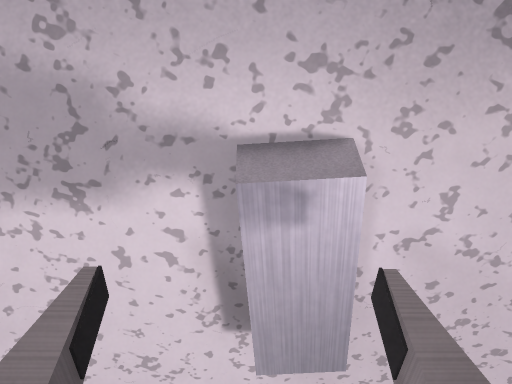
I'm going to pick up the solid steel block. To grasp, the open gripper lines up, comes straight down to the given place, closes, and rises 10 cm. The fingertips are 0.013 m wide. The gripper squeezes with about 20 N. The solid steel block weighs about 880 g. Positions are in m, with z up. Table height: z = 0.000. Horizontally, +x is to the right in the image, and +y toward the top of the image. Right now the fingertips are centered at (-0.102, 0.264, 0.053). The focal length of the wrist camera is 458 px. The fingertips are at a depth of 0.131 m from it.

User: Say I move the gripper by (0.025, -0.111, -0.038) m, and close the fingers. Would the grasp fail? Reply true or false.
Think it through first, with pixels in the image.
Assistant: Open fingertips: (219, 373) and (372, 373)
Their height above the table: 0.016 m
Way in: clear.
Between the pads: nothing. They close 0.006 m to the side of it.
Answer: true
